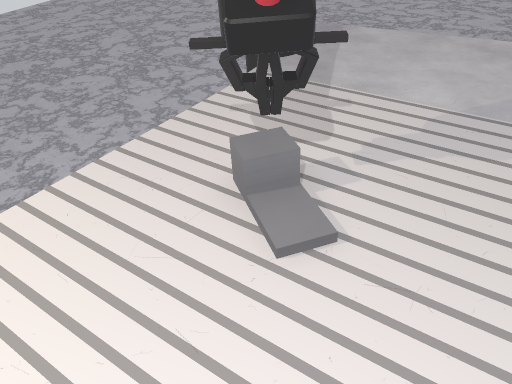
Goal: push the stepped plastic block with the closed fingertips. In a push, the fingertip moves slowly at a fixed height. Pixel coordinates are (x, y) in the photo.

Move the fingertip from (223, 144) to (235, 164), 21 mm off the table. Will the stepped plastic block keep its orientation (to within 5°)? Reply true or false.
false
